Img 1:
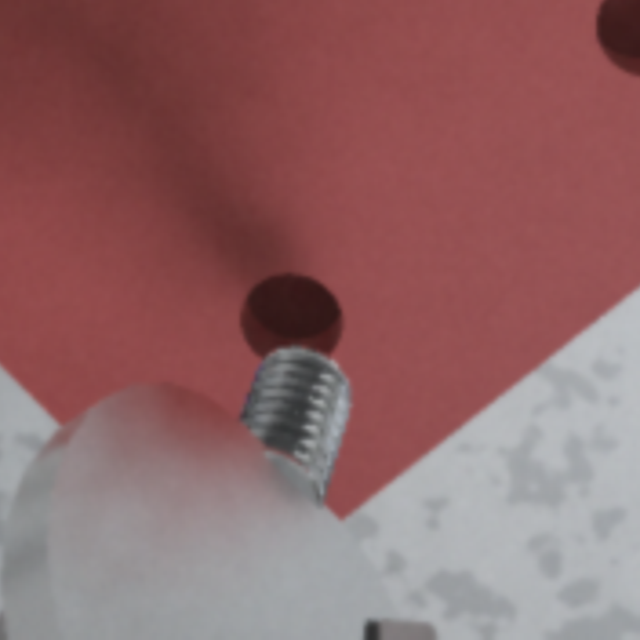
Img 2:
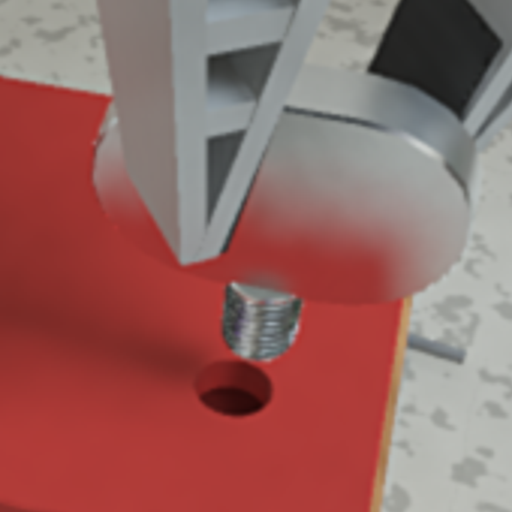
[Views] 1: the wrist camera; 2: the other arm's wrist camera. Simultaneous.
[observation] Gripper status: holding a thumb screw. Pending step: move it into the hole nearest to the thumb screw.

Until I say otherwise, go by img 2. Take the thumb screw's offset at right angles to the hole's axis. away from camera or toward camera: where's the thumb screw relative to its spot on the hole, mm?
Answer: away from camera, 0.8 mm
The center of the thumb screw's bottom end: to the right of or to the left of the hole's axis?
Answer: Right
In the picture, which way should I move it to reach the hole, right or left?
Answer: left
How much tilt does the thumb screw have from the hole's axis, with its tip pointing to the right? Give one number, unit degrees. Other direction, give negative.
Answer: 1
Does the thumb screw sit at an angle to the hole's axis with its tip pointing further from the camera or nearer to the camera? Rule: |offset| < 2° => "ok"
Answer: Further
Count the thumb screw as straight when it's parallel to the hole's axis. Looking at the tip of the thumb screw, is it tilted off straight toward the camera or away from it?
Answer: Away
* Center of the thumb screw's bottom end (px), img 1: (304, 384)
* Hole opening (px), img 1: (291, 321)
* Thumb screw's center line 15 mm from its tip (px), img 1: (251, 546)
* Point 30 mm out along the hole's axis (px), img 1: (253, 591)
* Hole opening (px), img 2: (233, 387)
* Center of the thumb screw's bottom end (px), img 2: (258, 331)
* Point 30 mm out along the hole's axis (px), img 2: (273, 148)
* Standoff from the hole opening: 8.0 mm
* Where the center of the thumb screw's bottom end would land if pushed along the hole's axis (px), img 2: (248, 384)
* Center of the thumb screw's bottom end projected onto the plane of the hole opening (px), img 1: (311, 327)
